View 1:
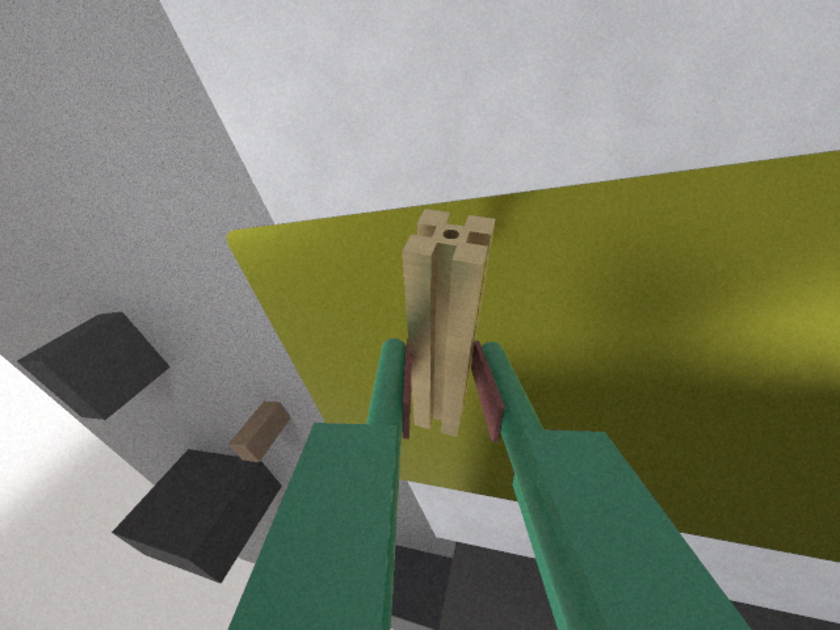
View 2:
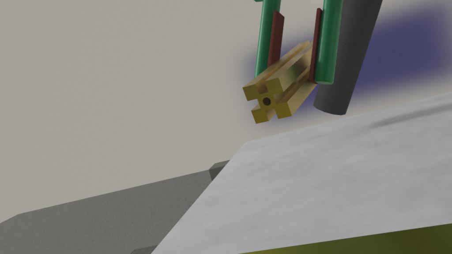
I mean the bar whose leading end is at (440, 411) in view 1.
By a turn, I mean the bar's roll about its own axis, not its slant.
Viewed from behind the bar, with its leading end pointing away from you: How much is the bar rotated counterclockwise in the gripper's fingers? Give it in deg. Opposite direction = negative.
-16.2

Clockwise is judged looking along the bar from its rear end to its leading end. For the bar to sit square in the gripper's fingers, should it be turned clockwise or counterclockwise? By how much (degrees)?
counterclockwise, 16.2°

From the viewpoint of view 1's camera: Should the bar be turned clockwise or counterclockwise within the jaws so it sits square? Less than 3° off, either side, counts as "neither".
counterclockwise
